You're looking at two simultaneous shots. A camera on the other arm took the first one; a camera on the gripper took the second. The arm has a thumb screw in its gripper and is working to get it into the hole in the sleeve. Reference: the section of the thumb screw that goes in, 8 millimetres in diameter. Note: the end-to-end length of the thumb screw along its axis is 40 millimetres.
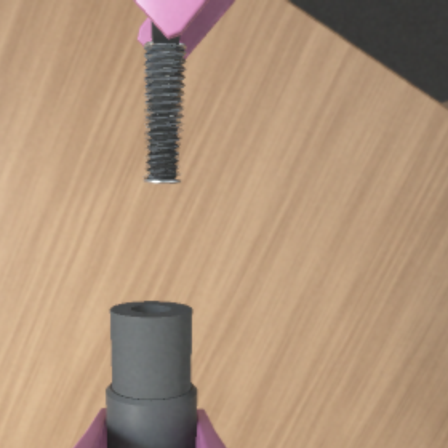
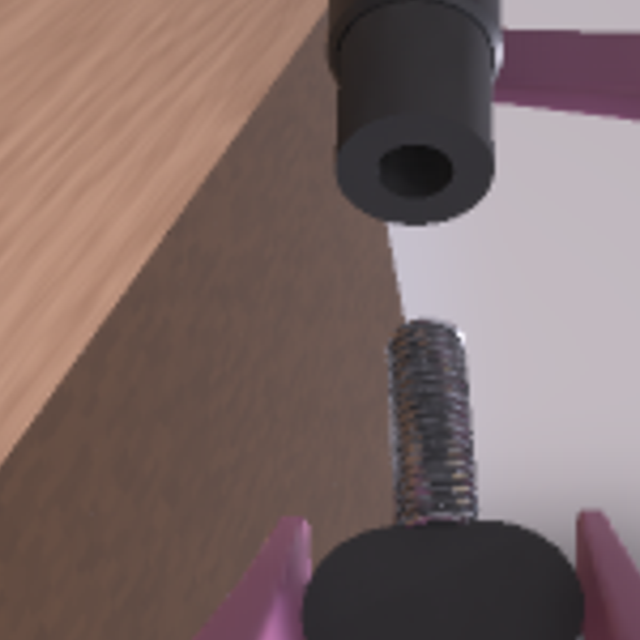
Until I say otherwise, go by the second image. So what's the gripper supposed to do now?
Swing the thumb screw's back end 3 deg left, pivoting on its tip. Move the thumb screw 0.11 cm left and 0.24 cm to the far side. Then push it straight in.
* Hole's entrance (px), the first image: [151, 308]
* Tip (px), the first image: [162, 182]
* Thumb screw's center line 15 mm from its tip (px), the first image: [164, 96]
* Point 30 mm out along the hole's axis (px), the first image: [150, 156]
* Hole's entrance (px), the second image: [414, 171]
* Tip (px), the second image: [425, 341]
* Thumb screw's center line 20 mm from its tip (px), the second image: [436, 509]
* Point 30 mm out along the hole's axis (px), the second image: [415, 394]
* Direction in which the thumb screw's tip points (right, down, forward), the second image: [-0.04, -0.84, 0.54]
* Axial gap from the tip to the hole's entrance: 2.51 cm
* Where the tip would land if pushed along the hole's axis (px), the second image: [424, 156]
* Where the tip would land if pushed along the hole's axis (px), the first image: [162, 309]
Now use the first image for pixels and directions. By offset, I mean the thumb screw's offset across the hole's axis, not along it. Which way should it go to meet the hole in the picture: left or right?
Left
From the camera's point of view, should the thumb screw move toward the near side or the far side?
Toward the far side.
